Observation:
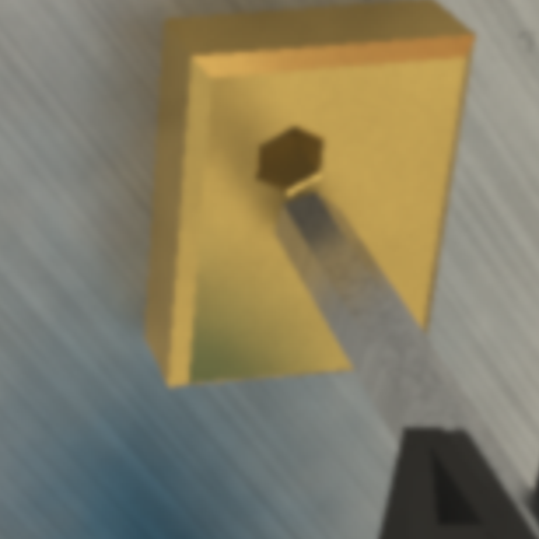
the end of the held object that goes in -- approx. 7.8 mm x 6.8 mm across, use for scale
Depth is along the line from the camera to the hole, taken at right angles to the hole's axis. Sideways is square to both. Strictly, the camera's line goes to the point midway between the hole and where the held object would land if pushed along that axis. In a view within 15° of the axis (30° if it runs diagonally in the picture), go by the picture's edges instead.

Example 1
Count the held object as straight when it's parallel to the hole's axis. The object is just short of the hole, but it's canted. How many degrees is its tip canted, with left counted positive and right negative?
-2°

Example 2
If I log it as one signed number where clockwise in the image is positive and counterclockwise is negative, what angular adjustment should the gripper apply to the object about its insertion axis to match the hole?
-9°

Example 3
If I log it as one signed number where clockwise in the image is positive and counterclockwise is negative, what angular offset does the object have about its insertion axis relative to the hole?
9°

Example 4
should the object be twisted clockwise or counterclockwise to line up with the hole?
counterclockwise

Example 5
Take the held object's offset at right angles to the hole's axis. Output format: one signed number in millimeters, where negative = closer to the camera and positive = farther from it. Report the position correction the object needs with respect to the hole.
-7.3

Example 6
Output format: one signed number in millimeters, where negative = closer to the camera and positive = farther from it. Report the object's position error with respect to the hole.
7.3

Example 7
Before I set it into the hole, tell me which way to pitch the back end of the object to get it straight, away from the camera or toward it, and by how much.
Away from the camera by 2°

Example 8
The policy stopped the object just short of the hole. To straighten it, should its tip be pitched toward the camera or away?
Its tip should be pitched toward the camera.
